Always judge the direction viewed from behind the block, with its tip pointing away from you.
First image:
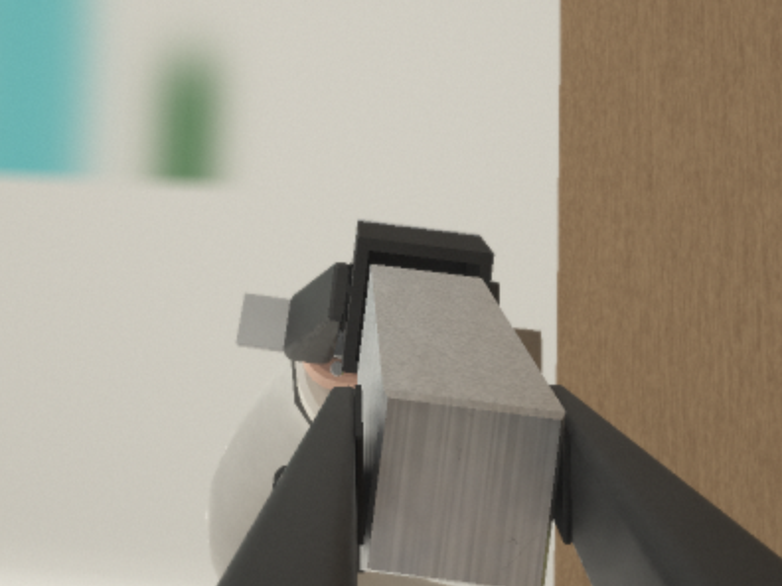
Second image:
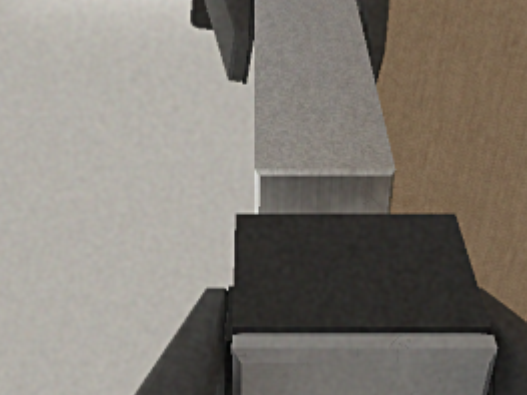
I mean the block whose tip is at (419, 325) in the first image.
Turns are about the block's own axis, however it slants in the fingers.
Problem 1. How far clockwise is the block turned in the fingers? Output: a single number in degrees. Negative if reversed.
8

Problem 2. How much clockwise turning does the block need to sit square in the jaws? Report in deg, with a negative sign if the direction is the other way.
-8
